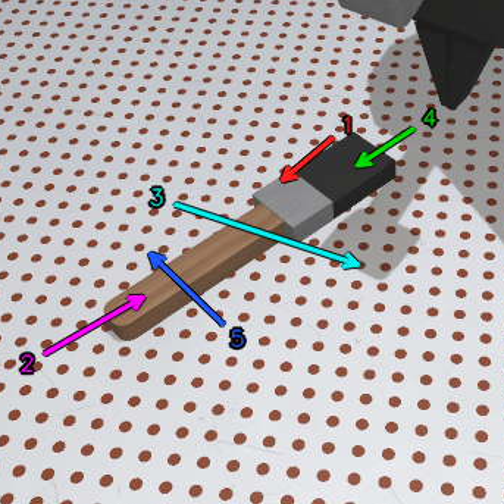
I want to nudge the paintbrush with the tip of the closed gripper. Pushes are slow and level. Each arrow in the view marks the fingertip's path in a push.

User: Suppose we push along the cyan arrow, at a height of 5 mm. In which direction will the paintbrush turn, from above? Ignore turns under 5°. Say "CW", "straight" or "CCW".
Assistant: CCW
